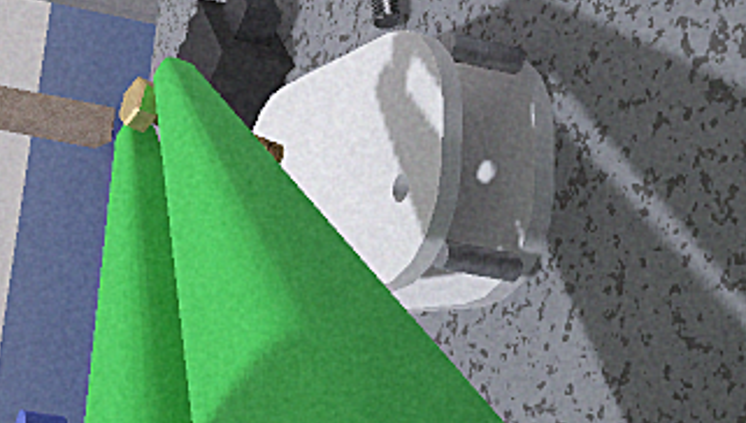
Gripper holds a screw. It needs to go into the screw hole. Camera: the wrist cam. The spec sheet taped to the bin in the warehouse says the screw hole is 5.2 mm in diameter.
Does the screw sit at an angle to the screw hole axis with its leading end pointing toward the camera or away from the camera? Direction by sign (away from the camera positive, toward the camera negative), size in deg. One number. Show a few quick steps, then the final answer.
If it were straight, the screw would be seen about 66° from end-on
It's seen about 63° from end-on
Its rear end leans 66 - 63 = 3° toward the camera, so its leading end points away from the camera
Answer: 3
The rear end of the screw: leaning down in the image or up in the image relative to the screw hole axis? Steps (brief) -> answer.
Leading end at x=276, y=157
20 mm back along its center line: x=175, y=117
If it were straight, that would be at x=167, y=136
The difference has a component of 19.2 px up in the image
At about 5.86 px/mm, that's 19.2 / 5.86 = 3.3 mm
Its rear end leans asin(3.3 / 20) = 9° that way, so its leading end points down in the image
Answer: up
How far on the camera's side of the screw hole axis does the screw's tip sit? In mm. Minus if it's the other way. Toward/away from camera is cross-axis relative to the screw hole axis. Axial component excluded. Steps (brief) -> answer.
Leading end at x=276, y=157, screw hole at x=400, y=187
Gap along the axis ≈ 23.5 mm
Pushed straight in, it lands at x=401, y=181
Its miss has a component of 0.8 px away from the camera
Scale that way ≈ 3.01 px/mm
Offset = 0.8 / 3.01 = 0.3 mm
Answer: -0.3
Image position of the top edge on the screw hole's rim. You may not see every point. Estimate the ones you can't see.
x=403, y=173
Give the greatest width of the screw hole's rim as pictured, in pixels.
30 px
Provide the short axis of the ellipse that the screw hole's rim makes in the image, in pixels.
16 px
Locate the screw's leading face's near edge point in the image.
x=283, y=158
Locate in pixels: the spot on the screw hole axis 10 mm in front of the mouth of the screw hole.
x=348, y=177
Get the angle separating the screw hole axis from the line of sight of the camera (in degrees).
60 degrees
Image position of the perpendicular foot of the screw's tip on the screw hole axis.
x=276, y=163
